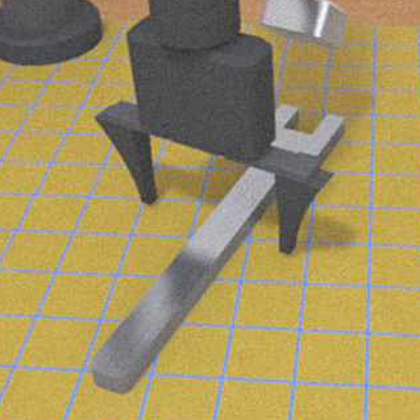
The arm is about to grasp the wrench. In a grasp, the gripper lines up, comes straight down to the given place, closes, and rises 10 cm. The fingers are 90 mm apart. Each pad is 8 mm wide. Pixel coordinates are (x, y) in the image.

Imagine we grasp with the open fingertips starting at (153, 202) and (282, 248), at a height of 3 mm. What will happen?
It's held firmly, and lifts cleanly.
